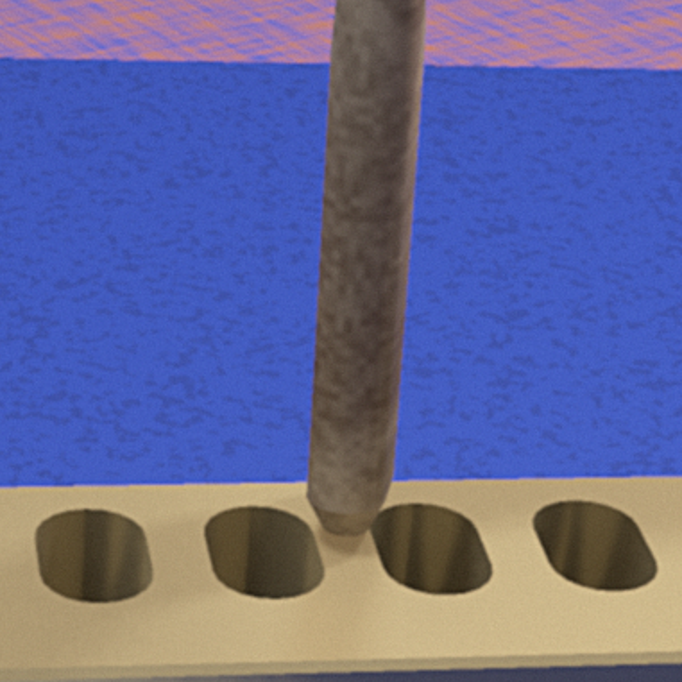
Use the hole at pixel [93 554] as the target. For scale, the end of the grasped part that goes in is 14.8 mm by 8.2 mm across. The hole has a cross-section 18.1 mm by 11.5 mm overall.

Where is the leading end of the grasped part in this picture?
[348, 518]
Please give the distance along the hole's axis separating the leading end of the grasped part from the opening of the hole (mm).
1
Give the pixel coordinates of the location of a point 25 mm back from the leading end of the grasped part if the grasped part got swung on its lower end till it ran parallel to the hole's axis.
[370, 303]
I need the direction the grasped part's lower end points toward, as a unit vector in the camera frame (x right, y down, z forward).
[-0.03, 0.88, 0.47]
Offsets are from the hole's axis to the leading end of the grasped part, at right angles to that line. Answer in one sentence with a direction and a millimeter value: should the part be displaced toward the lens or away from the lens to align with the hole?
It should be displaced 10 mm toward the lens.
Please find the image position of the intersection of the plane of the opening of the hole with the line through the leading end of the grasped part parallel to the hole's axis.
[347, 523]
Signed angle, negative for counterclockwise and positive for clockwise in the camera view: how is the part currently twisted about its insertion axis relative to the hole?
19°
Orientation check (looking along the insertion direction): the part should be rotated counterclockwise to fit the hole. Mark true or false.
True
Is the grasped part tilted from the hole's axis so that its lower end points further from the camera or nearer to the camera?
Nearer
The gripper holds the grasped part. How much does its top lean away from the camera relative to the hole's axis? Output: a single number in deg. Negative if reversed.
+6
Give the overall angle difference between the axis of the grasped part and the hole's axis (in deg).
6
